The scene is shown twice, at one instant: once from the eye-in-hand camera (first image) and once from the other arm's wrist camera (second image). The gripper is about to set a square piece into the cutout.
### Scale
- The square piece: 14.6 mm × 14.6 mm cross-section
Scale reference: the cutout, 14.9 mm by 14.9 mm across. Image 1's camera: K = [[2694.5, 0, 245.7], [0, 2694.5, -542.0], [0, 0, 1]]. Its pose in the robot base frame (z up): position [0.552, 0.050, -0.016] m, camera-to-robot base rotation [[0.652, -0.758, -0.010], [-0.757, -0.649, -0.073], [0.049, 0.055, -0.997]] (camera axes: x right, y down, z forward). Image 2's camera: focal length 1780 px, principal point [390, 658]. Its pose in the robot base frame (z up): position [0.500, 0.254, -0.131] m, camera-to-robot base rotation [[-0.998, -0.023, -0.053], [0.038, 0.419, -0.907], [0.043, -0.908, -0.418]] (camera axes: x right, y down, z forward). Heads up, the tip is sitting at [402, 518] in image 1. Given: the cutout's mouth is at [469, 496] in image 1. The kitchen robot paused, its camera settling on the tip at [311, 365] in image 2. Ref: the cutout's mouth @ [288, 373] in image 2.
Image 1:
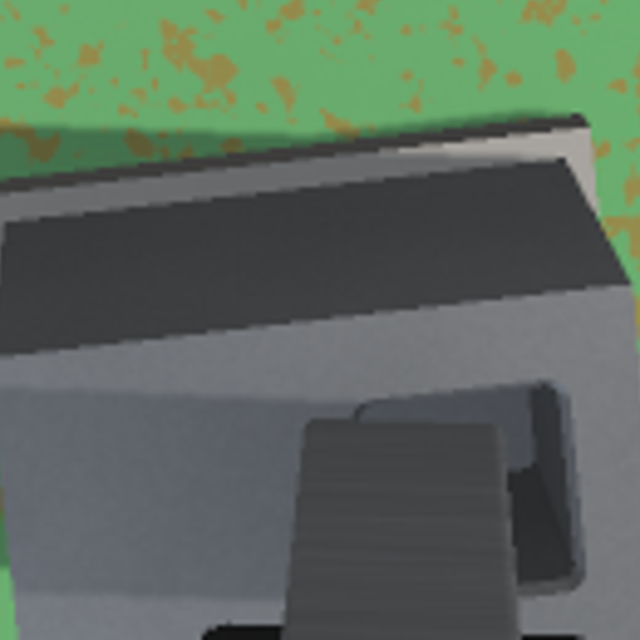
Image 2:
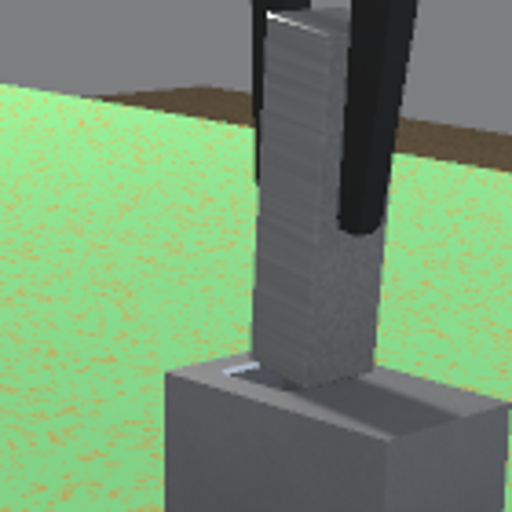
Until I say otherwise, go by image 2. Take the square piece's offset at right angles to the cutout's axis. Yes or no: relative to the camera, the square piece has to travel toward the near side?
No
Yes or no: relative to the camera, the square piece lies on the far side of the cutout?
No
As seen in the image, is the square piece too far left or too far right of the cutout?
Too far right
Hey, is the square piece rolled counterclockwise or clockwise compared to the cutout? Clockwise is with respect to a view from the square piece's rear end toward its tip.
Clockwise
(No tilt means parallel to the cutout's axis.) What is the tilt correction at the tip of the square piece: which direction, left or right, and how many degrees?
Right, 2°
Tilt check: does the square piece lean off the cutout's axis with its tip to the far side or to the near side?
Far side
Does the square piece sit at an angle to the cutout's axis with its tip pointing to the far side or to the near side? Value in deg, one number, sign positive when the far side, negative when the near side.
6
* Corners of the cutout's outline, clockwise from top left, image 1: [359, 410], [559, 387], [577, 582], [378, 606]
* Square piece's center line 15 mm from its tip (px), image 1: [401, 609]
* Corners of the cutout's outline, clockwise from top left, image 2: [222, 371], [287, 355], [353, 374], [288, 391]
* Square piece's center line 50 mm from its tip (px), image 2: [334, 41]
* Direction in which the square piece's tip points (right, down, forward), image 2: [-0.09, 0.85, 0.51]
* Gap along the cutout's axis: 2.4 mm
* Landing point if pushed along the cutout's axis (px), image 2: [311, 380]
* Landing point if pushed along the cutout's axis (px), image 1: [399, 504]
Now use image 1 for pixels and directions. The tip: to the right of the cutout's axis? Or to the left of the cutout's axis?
Left
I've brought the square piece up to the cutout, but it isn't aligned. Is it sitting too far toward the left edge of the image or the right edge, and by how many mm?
The left edge, 5.2 mm
